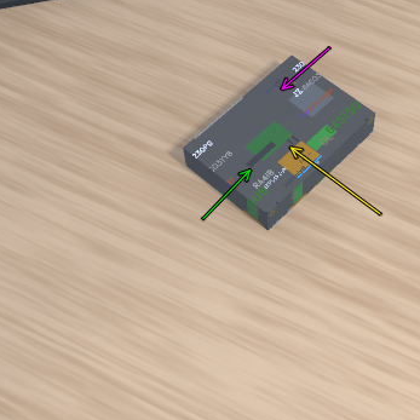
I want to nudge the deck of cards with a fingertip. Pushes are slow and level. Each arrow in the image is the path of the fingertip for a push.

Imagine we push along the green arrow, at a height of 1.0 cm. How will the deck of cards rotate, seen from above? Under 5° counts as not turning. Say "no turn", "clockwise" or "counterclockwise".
no turn
